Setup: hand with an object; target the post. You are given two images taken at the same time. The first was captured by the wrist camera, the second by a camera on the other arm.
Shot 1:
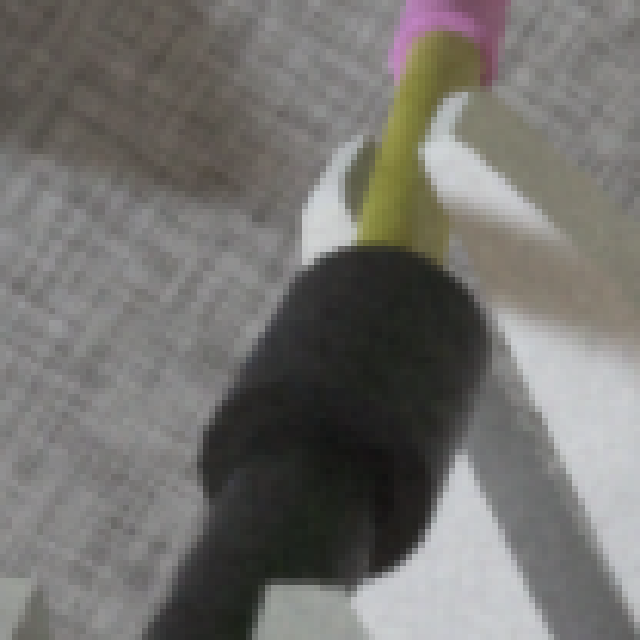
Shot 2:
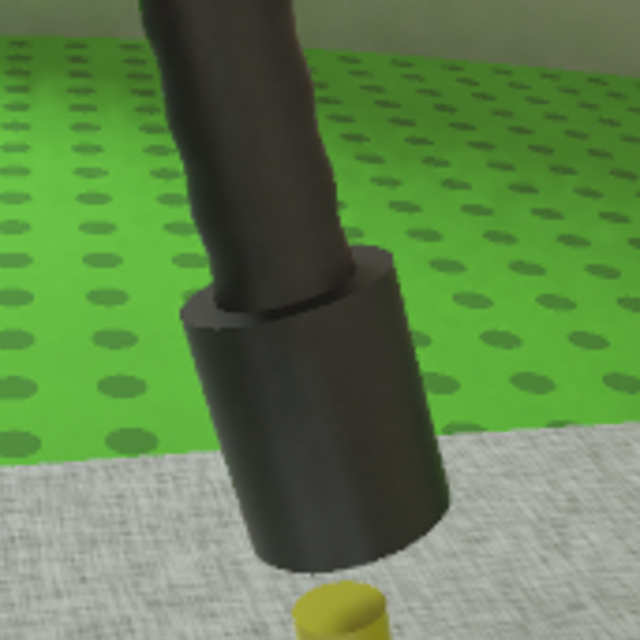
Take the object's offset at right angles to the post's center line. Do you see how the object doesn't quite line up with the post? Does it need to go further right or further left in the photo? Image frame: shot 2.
It needs to go further left.

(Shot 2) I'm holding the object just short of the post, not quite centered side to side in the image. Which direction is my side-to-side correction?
Leftward.

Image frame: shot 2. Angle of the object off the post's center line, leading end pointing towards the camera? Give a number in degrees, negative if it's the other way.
3.3

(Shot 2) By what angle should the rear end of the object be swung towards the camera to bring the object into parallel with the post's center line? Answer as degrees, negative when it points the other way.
3.3

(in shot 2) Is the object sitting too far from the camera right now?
Yes

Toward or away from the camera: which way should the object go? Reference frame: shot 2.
Toward the camera

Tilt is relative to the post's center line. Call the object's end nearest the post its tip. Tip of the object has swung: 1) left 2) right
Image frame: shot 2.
2

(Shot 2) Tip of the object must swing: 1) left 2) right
1
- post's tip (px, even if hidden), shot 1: [384, 320]
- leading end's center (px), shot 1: [385, 339]
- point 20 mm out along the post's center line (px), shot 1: [353, 455]
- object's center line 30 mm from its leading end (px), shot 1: [268, 582]
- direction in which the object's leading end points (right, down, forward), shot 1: [0.13, -0.40, 0.91]
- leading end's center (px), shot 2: [352, 520]
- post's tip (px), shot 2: [339, 607]
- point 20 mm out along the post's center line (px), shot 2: [304, 371]
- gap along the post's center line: 7.0 mm
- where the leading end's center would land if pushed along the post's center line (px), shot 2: [363, 597]
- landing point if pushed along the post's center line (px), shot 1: [395, 296]

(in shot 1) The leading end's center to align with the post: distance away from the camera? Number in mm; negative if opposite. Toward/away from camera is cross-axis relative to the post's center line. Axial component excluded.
2.1

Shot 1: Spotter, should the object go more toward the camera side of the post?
No
